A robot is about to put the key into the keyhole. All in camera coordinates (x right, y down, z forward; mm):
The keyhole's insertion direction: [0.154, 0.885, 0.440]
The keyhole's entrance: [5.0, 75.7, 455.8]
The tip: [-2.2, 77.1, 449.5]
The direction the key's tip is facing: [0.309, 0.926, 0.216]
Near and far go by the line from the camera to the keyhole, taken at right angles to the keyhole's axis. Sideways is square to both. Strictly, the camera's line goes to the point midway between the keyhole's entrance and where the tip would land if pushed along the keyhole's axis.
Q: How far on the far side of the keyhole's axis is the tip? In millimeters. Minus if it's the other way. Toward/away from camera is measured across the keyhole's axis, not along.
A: -5.4
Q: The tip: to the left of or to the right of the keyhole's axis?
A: Left
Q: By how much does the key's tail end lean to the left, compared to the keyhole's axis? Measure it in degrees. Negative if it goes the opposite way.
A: 8
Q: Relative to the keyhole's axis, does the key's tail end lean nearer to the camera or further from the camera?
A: Further
